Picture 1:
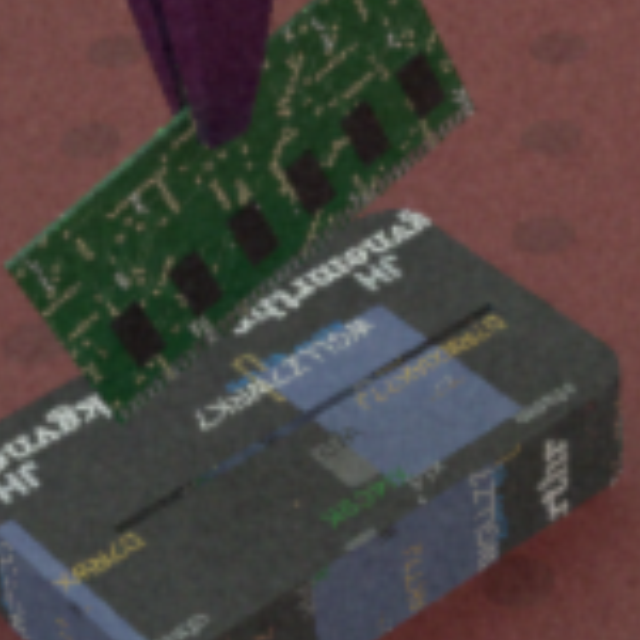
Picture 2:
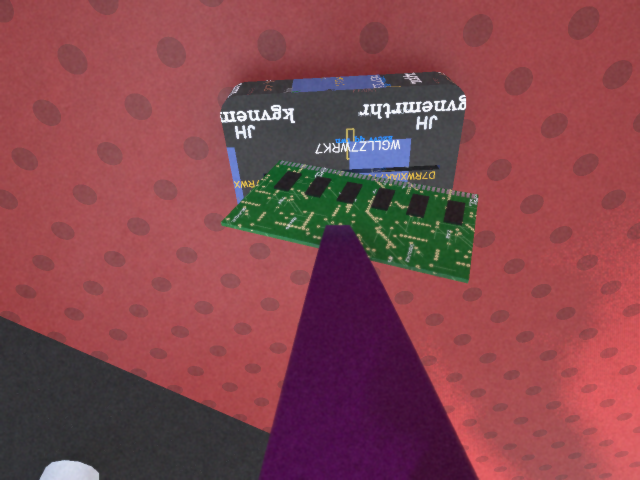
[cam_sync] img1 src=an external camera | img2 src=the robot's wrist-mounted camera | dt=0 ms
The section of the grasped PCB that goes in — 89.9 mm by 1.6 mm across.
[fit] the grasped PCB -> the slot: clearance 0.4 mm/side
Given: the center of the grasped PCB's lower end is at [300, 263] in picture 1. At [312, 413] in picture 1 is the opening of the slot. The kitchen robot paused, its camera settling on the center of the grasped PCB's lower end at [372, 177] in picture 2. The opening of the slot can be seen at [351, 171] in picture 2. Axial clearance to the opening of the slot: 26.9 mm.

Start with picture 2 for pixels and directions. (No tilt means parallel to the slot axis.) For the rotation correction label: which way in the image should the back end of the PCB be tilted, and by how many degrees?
Right, 21°

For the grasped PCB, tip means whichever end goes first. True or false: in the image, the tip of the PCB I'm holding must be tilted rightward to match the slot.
False

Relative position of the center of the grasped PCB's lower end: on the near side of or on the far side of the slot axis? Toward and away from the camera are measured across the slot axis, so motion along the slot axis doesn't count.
Near side

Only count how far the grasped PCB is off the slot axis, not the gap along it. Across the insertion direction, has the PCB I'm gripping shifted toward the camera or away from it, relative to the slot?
It has shifted toward the camera.

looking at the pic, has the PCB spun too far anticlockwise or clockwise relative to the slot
clockwise
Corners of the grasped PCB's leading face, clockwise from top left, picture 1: [126, 413], [463, 113], [468, 117], [131, 418]
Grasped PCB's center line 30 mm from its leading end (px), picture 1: [246, 172]
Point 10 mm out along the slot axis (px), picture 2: [352, 180]
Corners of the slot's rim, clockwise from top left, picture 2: [265, 173], [437, 165], [436, 169], [266, 177]
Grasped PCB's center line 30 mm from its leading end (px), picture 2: [352, 214]
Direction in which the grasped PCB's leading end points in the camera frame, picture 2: [0.35, -0.59, 0.73]
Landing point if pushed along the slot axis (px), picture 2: [366, 153]
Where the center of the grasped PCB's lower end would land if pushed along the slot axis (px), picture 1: [312, 371]
